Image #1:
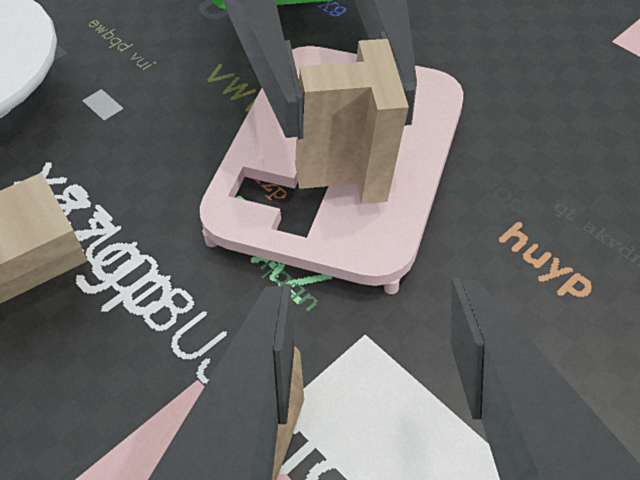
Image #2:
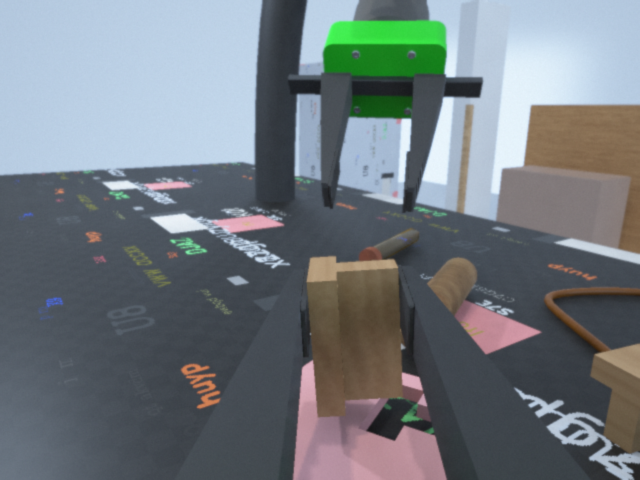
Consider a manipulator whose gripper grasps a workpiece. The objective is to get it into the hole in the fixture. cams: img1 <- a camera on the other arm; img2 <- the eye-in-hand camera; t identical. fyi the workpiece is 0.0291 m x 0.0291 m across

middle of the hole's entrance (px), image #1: (278, 191)
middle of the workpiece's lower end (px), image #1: (338, 172)
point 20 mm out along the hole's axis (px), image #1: (273, 153)
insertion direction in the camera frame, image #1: [0.03, 0.58, 0.81]
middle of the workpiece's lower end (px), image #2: (359, 391)
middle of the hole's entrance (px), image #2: (420, 417)
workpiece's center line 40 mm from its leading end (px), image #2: (353, 284)
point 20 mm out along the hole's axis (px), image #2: (424, 366)
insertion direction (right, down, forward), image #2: [-0.01, 0.96, 0.26]
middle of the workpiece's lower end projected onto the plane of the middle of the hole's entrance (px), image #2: (358, 411)
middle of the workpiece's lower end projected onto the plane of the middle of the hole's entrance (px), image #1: (338, 187)
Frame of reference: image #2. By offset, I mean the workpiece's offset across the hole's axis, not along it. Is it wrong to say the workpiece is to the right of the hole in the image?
Yes
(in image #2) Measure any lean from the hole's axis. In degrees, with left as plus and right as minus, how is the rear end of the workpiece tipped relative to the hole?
+5°
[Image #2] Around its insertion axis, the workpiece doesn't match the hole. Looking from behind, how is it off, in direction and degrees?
Counter-clockwise by 28°
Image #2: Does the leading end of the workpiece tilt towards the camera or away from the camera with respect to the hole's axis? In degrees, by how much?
towards, 2 deg
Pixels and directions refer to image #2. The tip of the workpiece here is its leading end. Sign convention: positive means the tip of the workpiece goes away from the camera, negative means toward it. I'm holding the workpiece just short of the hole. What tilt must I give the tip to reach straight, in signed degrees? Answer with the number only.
2
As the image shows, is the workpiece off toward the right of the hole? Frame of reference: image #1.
Yes
